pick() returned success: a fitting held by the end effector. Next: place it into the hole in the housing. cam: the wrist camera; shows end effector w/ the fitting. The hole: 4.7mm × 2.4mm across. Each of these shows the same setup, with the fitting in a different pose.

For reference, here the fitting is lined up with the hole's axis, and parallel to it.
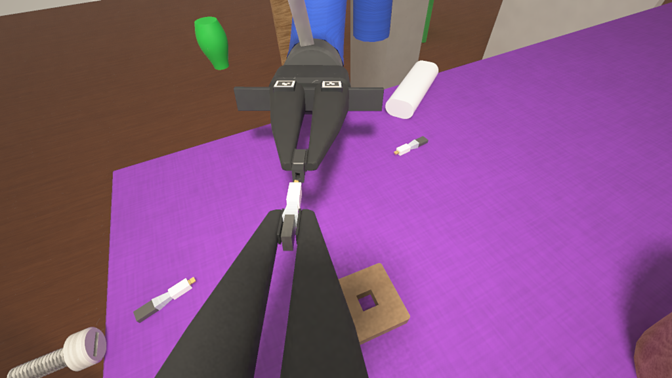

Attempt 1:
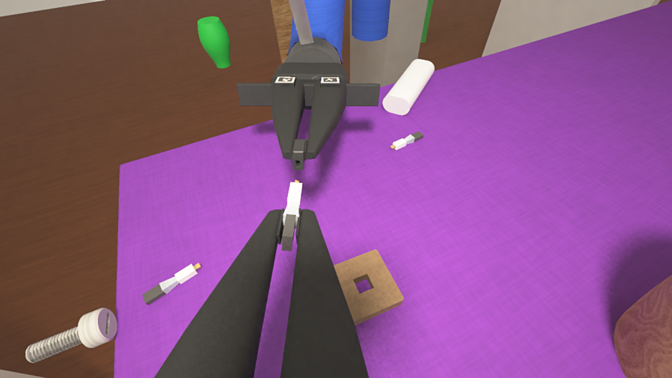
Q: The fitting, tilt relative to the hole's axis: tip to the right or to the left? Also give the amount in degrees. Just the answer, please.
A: 0°

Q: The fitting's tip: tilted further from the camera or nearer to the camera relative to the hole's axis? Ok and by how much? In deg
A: 0°

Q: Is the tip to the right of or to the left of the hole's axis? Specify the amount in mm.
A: Right, 1 mm

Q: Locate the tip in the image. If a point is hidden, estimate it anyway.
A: (296, 183)

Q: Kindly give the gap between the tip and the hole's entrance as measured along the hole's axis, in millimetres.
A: 20 mm

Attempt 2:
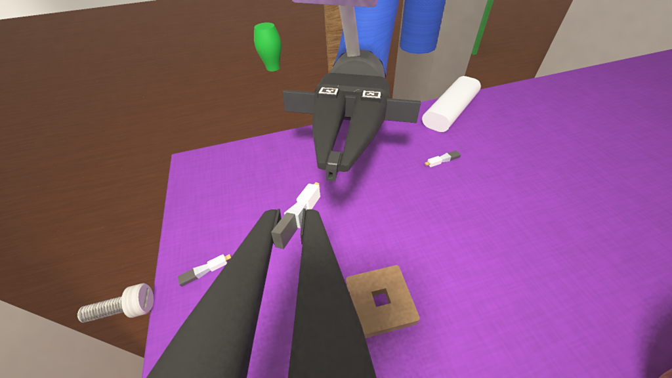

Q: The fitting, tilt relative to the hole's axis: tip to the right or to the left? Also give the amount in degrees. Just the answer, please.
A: Right, 12°

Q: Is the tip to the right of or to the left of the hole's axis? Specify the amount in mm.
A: Left, 5 mm

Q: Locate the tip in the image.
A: (317, 185)

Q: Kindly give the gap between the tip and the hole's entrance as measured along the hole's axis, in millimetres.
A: 25 mm

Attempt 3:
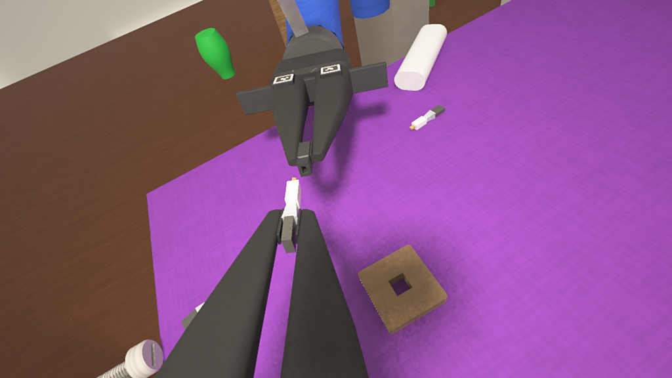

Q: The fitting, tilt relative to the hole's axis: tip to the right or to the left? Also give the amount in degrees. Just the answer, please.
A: Left, 1°

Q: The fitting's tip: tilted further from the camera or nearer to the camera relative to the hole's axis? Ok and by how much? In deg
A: Nearer, 3°

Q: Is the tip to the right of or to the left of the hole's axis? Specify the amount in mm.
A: Left, 4 mm

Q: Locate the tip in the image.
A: (294, 180)

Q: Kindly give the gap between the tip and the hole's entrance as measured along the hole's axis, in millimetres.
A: 5 mm

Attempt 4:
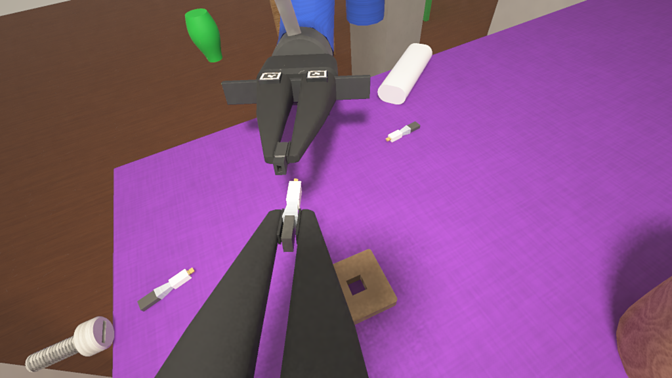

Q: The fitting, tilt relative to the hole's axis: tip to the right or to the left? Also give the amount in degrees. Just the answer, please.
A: 0°

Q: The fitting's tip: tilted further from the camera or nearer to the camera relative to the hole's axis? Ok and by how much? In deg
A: 0°

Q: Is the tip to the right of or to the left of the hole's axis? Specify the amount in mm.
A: Right, 10 mm

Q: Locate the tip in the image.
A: (296, 181)

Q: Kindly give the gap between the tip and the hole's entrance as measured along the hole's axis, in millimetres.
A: 13 mm

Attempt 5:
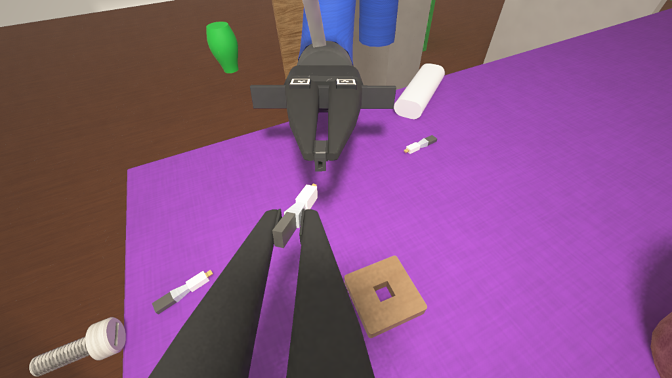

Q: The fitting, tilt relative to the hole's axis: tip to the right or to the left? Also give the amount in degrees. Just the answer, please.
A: Right, 18°

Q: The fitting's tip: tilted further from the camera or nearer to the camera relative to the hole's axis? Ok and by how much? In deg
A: Further, 2°

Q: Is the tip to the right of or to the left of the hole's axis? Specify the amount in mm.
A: Left, 2 mm

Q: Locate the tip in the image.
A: (315, 187)

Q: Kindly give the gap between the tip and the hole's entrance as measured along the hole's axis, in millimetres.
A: 15 mm
